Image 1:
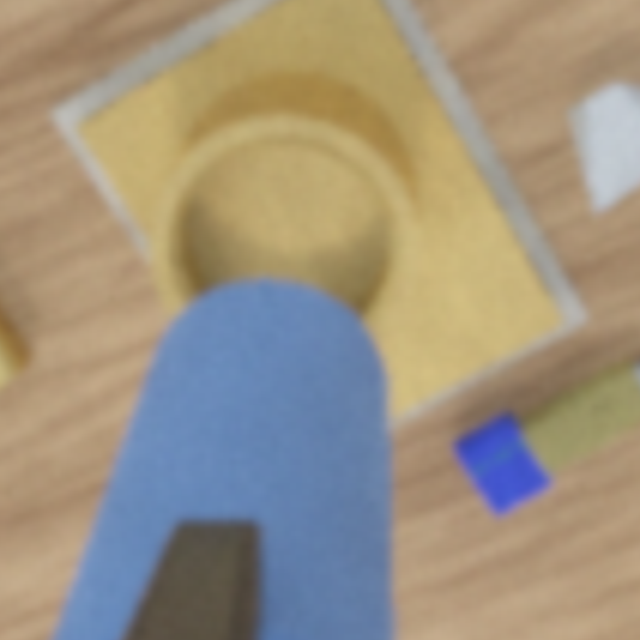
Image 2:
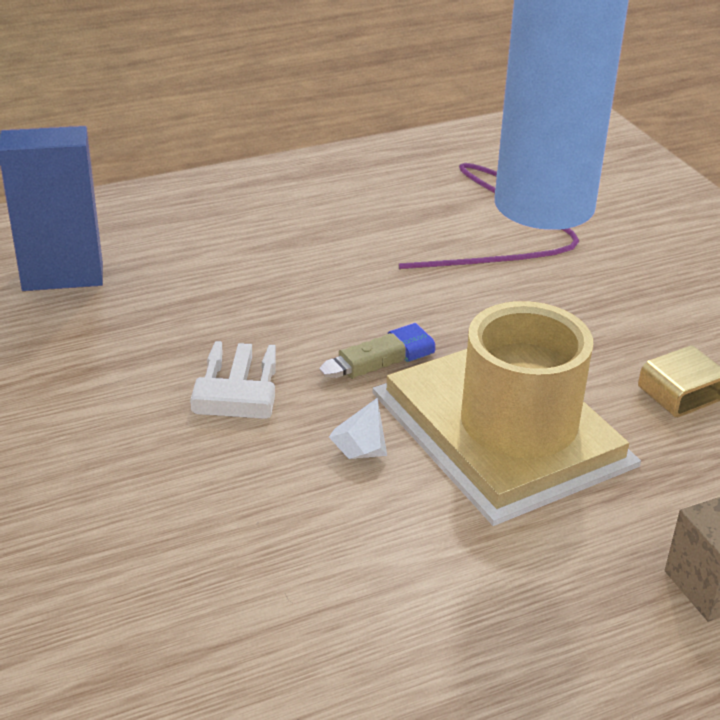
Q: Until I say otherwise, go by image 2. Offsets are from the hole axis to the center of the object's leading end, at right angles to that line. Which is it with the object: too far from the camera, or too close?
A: Too far from the camera, 7.4 mm.

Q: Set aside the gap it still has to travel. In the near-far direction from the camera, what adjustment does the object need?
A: Move it nearer the camera.

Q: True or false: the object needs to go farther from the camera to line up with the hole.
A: False

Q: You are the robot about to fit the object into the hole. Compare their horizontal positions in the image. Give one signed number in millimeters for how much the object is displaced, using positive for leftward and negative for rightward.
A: +1.4 mm

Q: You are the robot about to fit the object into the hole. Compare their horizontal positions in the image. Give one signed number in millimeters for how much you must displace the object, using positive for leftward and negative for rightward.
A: -1.4 mm

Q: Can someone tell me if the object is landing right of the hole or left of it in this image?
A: It's landing left of it.
